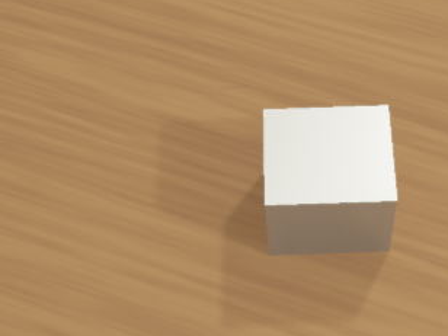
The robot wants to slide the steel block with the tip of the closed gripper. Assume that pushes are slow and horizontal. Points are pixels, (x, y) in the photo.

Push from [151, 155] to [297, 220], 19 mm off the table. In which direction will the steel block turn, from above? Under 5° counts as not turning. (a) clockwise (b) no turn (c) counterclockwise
c
